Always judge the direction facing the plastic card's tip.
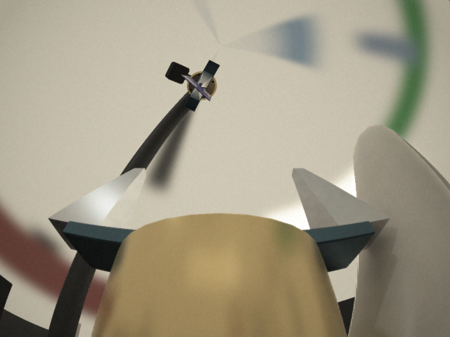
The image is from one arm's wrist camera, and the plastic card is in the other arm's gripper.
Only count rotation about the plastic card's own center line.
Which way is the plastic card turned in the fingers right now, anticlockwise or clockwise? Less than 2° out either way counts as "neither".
clockwise
